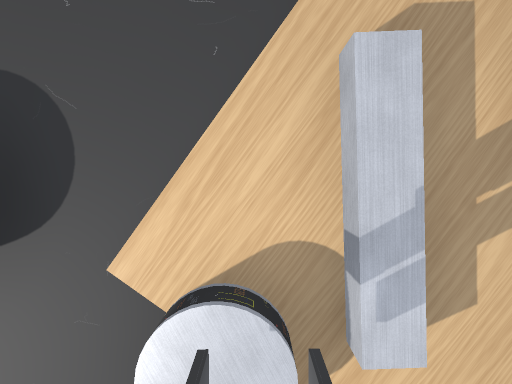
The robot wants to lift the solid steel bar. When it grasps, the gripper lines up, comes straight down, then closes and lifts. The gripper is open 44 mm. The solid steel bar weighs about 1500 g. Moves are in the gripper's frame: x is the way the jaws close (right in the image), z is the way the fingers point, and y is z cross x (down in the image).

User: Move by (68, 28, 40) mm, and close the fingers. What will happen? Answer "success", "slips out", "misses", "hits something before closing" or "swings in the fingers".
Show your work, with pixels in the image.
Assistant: Open fingertips: (340, 378) and (417, 377)
Their height above the table: 18 mm
Way in: clear.
Between the pads: nothing. They close 2 mm to the side of it.
Answer: misses

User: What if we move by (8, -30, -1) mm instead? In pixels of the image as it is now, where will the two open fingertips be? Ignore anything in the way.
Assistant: (226, 306) and (327, 305)
